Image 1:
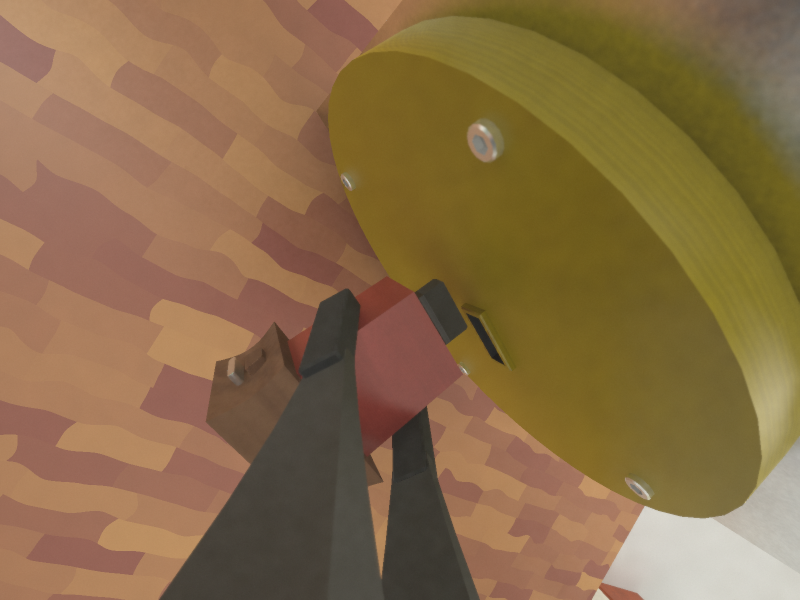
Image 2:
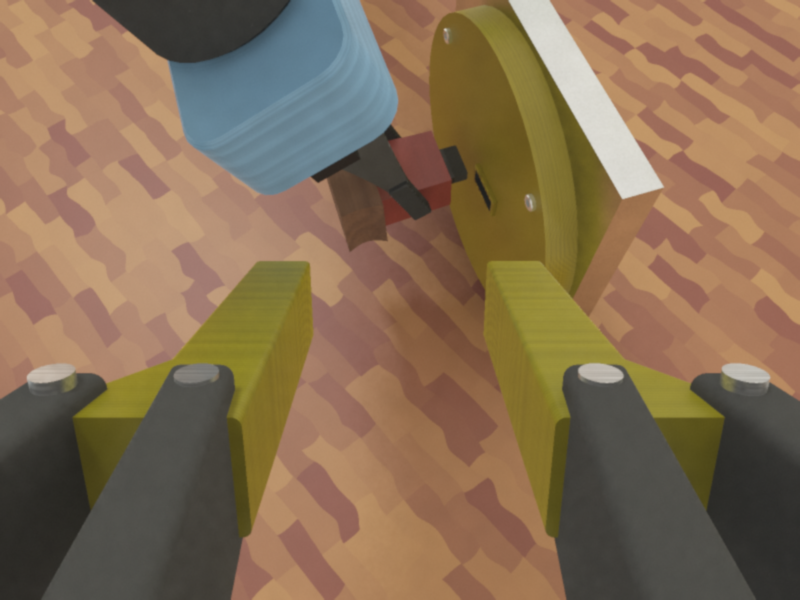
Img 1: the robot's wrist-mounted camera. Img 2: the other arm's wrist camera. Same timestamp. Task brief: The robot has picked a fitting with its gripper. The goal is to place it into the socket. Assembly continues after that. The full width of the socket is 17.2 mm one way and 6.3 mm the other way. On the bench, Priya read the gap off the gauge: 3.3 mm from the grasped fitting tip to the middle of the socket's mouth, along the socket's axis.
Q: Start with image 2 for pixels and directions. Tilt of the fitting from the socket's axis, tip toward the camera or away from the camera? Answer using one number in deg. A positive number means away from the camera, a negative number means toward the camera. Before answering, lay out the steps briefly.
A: If it were straight, the fitting would be seen about 74° from end-on
It's seen about 77° from end-on
Its back end leans 77 - 74 = 3° away from the camera, so its tip points toward the camera
=> -3
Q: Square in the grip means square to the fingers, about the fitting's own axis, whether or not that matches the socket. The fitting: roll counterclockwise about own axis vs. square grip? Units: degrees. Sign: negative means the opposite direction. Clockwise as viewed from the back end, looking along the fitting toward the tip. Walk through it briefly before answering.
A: Across its tip, its midline runs from (456, 148) to (467, 175)
Square in the fingers, that would run from (456, 148) to (467, 175)
So it's rolled about 0°
=> 0
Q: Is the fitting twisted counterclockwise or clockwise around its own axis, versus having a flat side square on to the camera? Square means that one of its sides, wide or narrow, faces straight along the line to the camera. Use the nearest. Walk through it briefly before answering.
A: Across its tip, its midline runs from (456, 148) to (467, 175)
Square to the camera, that would run from (457, 144) to (466, 178)
So it's rolled about 34° counterclockwise
=> Counterclockwise
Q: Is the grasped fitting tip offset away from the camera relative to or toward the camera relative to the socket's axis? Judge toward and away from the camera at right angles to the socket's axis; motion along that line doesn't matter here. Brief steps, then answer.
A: Image 2: tip at (461, 161), socket at (482, 190)
Image 1: tip at (452, 302), socket at (485, 339)
Let g be the gap along the axis, d the offset away from image 2's camera, and s the offset downward in image 2
s ≈ -13.4 mm
In image 2 it looks 5.4 mm out along the axis: 0.96 g + 0.29 d + 0.01 s = 5.4
In image 1 it looks -12.3 mm across the axis (down is positive): -0.94 d + 0.34 s = -12.3
Solving: g = 3.3 mm, d = 8.2 mm
=> Away
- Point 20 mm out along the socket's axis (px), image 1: (429, 386)
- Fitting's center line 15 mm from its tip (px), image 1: (405, 338)
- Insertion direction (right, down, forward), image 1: [0.78, -0.60, 0.20]
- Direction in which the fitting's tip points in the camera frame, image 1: [0.80, -0.58, 0.16]
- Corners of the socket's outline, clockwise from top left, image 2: (475, 169), (491, 202), (489, 211), (474, 179)
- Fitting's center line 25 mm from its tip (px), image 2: (404, 178)
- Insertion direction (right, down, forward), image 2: [0.95, -0.28, 0.12]
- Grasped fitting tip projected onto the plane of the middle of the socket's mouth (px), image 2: (469, 159)
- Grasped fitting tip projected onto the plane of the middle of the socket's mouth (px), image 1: (461, 295)
